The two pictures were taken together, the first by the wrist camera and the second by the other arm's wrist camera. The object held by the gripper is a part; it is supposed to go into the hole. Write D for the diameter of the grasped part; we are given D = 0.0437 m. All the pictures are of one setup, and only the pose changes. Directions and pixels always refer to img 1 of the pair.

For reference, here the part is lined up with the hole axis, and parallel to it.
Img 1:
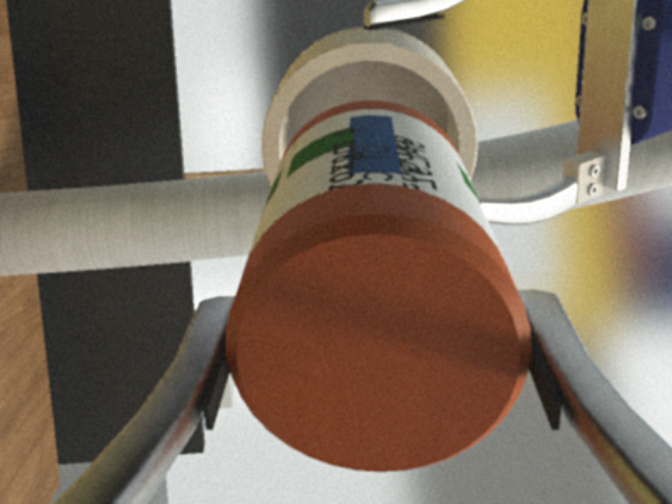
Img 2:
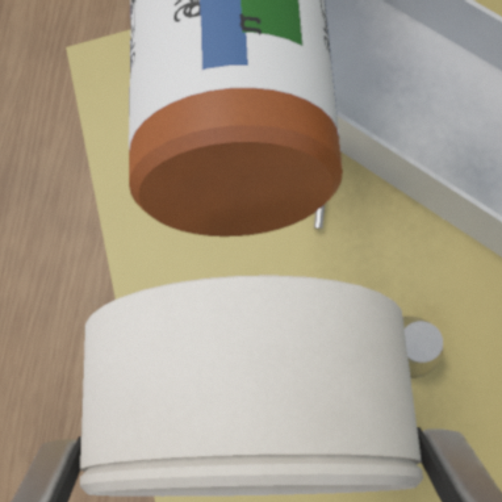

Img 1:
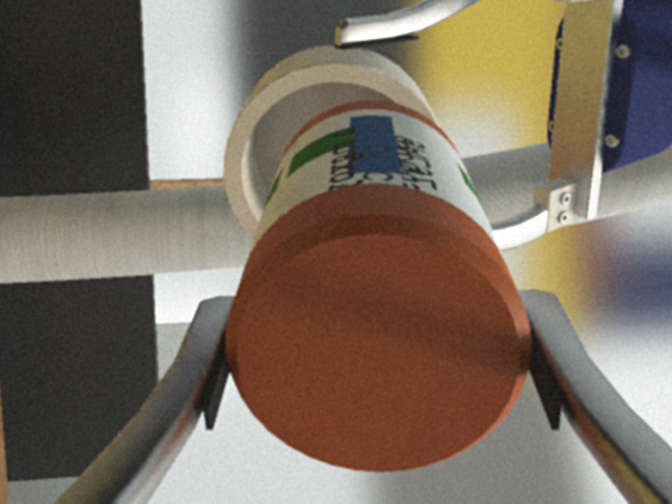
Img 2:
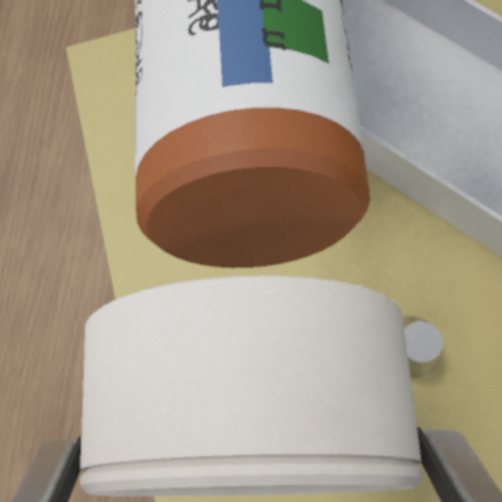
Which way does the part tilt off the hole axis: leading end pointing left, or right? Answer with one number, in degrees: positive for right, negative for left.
1.9
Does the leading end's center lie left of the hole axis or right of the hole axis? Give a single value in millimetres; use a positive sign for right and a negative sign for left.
8
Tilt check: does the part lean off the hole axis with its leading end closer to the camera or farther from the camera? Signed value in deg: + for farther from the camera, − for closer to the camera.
-0.8
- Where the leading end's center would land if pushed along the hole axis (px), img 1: (366, 164)
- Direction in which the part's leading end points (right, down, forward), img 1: [0.07, -0.34, 0.94]
